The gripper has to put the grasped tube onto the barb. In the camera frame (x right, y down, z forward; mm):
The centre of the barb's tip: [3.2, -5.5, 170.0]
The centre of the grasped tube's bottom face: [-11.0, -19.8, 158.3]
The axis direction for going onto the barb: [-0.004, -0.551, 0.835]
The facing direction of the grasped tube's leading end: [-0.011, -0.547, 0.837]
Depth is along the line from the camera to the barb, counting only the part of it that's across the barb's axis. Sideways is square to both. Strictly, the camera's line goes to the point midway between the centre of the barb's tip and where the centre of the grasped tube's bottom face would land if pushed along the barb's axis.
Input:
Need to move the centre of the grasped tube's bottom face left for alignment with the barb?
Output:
no
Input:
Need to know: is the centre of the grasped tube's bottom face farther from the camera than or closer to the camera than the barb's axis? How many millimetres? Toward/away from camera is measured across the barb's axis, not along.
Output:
closer, 18 mm
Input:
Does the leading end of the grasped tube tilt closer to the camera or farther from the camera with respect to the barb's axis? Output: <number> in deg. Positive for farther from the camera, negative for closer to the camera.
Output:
0
